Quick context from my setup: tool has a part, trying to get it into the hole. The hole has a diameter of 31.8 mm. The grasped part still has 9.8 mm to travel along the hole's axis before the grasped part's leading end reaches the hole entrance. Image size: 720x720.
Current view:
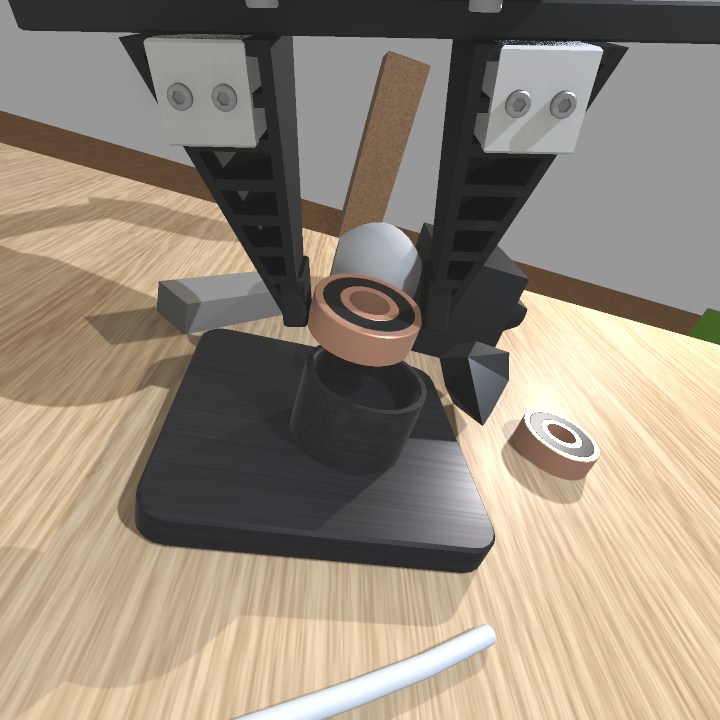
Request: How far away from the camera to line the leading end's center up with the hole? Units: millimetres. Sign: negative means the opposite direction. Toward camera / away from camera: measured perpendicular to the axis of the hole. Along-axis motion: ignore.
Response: -5.4
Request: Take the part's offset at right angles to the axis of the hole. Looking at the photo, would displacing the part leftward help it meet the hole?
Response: No
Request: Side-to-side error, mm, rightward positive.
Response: -6.0 mm
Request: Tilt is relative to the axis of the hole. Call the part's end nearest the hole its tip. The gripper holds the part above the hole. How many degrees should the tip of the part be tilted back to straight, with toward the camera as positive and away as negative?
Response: +8.0°
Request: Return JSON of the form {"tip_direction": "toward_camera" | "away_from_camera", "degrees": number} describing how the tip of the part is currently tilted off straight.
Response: {"tip_direction": "away_from_camera", "degrees": 8.0}
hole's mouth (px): (367, 373)
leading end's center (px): (360, 330)
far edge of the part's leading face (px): (370, 305)
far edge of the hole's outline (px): (374, 350)
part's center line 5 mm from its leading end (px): (365, 316)
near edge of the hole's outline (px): (358, 403)
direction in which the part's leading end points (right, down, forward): [-0.27, 0.76, 0.60]
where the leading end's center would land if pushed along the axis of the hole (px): (351, 358)
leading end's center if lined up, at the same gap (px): (377, 345)
